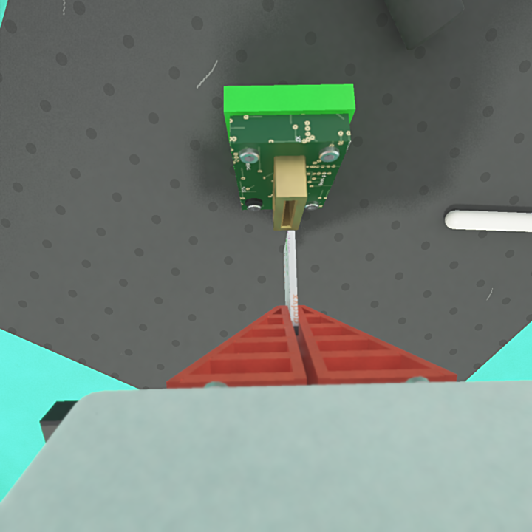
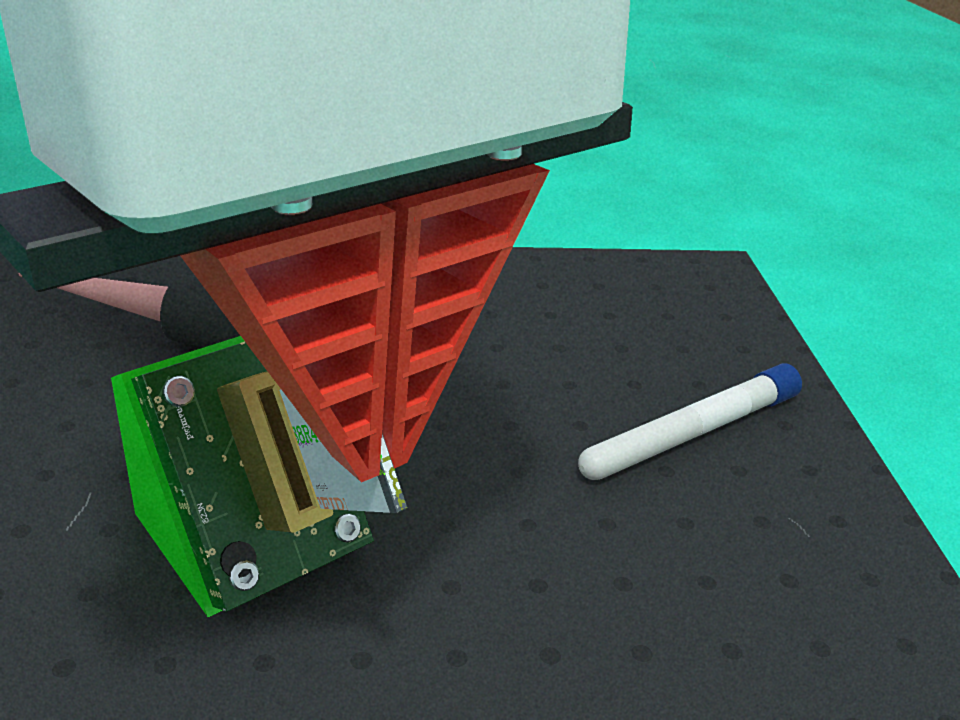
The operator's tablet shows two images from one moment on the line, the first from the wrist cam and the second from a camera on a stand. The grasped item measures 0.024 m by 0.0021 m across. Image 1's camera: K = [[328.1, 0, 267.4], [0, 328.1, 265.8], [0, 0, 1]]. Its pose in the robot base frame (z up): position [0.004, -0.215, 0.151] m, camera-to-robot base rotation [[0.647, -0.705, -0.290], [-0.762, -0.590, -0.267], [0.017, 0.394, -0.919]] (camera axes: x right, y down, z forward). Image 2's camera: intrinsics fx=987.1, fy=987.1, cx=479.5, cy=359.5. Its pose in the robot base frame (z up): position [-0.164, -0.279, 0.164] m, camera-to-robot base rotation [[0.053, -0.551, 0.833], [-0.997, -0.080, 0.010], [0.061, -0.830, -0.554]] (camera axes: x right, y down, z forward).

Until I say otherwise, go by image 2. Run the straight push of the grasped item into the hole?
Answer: Yes. It's lined up and straight, so guide it straight in.
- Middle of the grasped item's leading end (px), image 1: x=288, y=241
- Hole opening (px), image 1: x=288, y=215
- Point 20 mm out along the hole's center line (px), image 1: x=290, y=271
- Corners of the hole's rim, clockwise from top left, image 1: x=286, y=201, x=295, y=201, x=290, y=227, x=282, y=227
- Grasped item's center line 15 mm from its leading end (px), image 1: x=290, y=284
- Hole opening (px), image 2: x=287, y=449
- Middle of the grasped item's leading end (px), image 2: x=304, y=447
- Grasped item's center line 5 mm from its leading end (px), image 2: x=314, y=446
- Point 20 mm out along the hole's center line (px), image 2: x=328, y=446
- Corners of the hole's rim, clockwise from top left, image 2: x=259, y=393, x=273, y=388, x=314, y=505, x=300, y=511
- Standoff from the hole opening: 0.96 cm
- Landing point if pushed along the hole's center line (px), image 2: x=285, y=449
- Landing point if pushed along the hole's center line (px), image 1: x=287, y=215
